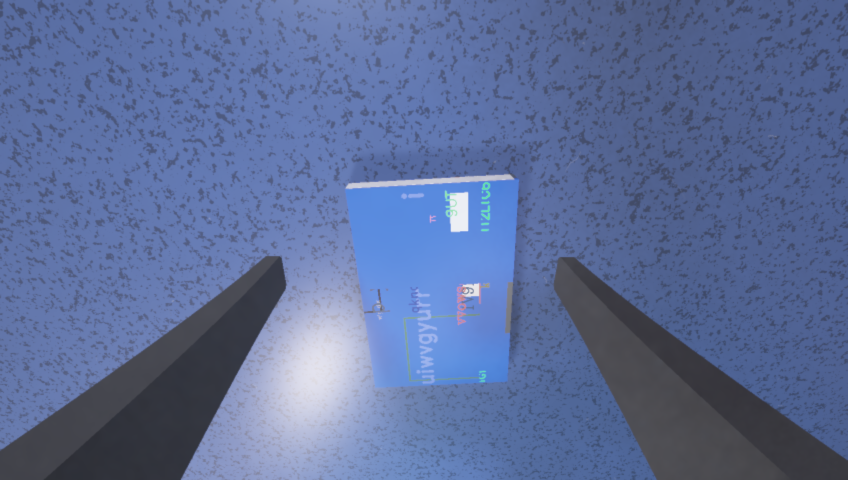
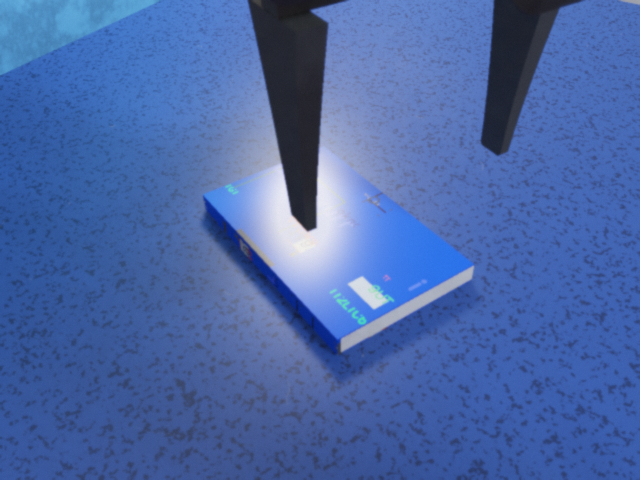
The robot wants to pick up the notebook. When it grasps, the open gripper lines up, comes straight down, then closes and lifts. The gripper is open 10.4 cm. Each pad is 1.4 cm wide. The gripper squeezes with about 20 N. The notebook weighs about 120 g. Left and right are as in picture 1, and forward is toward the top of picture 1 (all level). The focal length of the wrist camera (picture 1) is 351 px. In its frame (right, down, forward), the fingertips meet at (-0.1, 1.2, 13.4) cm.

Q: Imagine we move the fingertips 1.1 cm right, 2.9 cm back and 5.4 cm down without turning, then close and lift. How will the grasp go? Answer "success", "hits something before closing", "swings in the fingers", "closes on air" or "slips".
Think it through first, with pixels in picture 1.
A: Open fingertips: (347, 269) and (533, 269)
Their height above the table: 1.7 cm
Way in: clear.
Between the pads: nothing. They close 0.5 cm short of it.
Answer: closes on air

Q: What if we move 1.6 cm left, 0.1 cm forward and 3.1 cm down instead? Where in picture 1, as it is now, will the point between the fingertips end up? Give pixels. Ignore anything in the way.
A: (386, 236)

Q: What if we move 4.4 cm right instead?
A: (535, 270)

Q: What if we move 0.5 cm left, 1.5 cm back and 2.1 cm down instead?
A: (410, 278)

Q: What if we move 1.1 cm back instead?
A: (420, 295)

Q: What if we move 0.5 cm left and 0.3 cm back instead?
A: (406, 277)

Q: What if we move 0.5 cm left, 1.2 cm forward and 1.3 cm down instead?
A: (407, 229)

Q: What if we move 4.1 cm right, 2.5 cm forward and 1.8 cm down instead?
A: (523, 194)

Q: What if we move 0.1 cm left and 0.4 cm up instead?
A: (419, 277)
